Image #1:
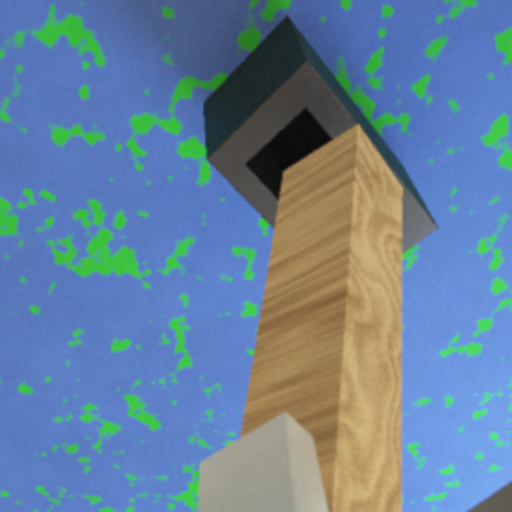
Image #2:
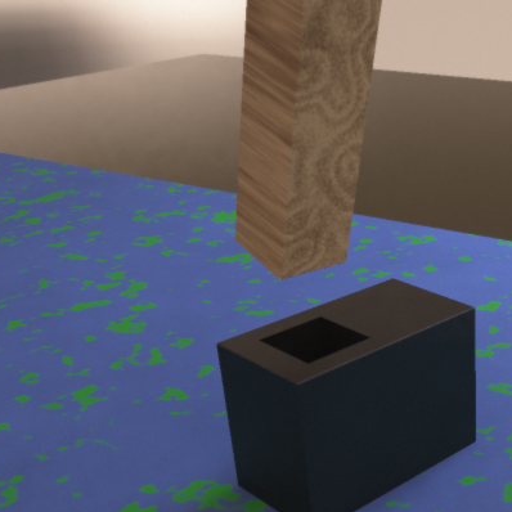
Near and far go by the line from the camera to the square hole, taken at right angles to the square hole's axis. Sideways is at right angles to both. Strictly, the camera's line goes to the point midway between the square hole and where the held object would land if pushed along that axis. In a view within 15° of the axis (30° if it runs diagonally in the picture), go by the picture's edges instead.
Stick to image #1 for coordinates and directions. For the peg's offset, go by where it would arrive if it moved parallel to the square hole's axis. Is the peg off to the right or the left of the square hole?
It's off to the right.
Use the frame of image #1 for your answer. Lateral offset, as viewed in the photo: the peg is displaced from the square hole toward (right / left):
Right
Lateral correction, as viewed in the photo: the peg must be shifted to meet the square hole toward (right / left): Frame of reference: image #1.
Left
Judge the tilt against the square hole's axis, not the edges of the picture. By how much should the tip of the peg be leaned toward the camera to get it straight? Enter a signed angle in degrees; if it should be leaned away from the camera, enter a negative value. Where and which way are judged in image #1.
-6°
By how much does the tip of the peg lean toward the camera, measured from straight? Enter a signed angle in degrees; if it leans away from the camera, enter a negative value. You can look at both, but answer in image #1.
6°
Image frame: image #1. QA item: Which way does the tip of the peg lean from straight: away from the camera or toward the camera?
The tip leans 6° toward the camera.
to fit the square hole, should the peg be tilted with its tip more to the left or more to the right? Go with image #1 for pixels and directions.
left
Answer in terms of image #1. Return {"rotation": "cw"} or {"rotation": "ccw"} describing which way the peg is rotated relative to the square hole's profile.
{"rotation": "cw"}
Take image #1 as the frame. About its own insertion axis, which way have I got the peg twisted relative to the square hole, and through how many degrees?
Clockwise, through 3 degrees.
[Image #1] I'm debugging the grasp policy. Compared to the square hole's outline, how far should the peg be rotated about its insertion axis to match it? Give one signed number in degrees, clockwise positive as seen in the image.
-3°
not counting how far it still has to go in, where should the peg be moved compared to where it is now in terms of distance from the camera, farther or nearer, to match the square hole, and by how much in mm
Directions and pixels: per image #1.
farther, 1.3 mm
